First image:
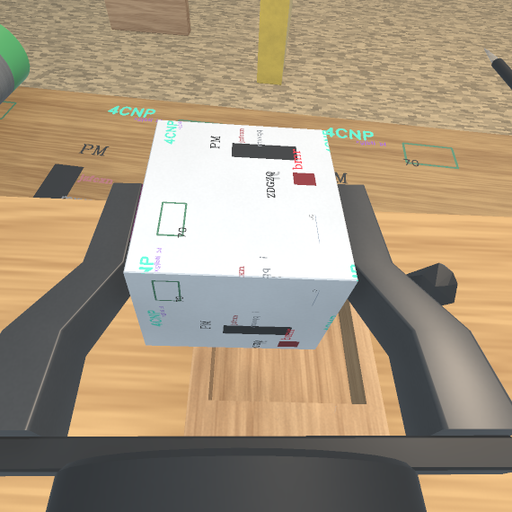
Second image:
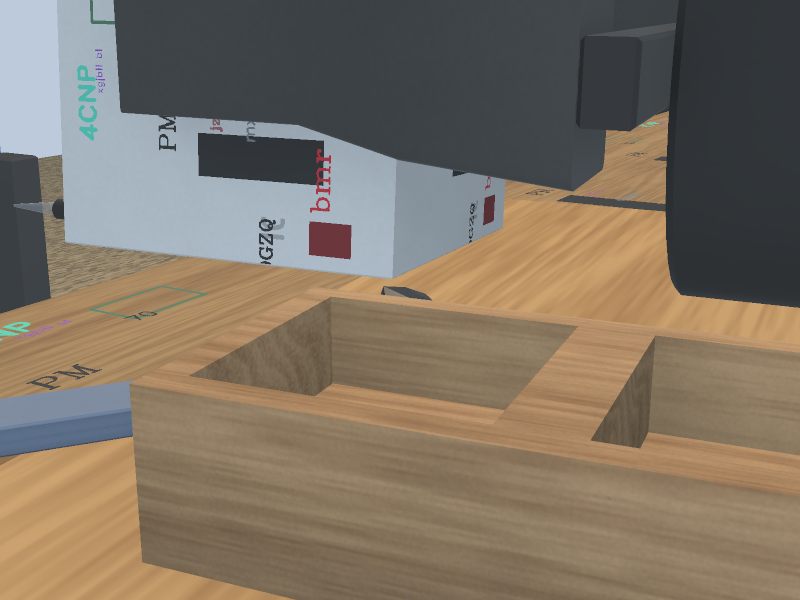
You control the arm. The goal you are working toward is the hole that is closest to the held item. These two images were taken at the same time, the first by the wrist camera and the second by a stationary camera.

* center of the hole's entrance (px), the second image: (397, 349)
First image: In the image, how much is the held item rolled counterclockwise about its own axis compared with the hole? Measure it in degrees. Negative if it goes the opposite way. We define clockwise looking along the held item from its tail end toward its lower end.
1
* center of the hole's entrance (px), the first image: (283, 324)
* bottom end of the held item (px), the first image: (232, 272)
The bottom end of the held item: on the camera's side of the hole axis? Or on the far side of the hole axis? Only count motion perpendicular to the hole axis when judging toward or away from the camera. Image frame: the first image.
far side
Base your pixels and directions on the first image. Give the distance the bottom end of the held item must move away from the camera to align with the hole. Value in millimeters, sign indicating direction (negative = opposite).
-6.8
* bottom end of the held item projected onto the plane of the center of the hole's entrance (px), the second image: (306, 377)
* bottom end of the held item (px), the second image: (302, 235)
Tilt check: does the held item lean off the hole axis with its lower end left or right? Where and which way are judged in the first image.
left
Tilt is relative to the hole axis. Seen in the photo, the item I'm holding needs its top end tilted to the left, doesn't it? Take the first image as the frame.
Yes
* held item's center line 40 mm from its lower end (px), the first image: (240, 206)
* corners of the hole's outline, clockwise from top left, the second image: (188, 376), (331, 296), (578, 326), (492, 424)
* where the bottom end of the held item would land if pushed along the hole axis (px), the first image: (233, 303)
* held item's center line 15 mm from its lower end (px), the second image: (304, 148)
